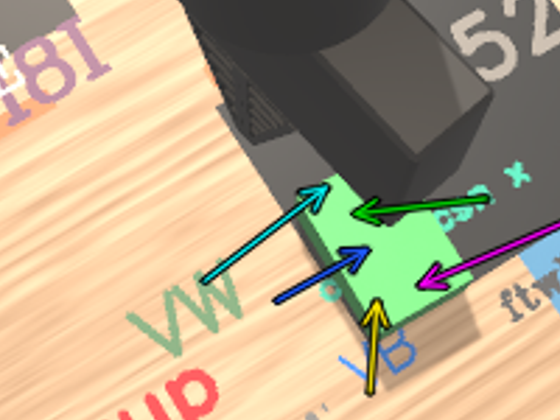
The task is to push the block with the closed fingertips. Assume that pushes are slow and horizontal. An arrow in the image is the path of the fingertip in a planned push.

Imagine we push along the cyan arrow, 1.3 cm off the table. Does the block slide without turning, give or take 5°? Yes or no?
No
